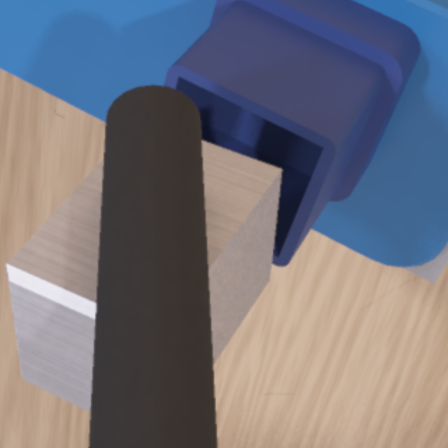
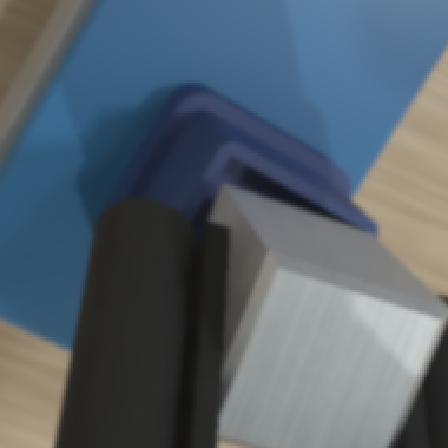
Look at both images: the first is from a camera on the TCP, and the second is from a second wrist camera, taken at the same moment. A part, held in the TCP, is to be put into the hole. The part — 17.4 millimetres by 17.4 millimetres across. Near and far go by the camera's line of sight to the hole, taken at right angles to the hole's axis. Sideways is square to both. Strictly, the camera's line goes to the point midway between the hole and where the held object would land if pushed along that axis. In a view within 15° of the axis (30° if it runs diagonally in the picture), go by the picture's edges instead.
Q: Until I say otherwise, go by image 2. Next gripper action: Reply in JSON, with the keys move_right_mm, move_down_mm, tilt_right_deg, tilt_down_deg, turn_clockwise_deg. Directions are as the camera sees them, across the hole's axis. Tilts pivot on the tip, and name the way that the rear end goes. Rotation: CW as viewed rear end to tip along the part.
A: {"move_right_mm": 0.0, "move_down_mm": -0.1, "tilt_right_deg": 3, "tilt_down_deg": 3, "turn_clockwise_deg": 11}
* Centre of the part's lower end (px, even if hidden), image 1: (210, 196)
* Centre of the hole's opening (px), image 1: (230, 169)
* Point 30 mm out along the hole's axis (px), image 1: (104, 331)
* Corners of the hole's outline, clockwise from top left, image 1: (178, 76), (323, 147), (278, 257), (148, 189)
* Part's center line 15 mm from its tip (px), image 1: (145, 279)
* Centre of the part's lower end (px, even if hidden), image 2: (268, 281)
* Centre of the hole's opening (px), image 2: (257, 264)
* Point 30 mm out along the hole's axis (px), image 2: (331, 373)
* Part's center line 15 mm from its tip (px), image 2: (297, 327)
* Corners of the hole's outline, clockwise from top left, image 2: (230, 155), (366, 231), (282, 366), (144, 298)
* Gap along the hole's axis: 5.6 mm
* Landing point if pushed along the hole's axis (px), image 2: (257, 264)
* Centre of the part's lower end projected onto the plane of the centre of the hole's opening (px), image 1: (230, 170)
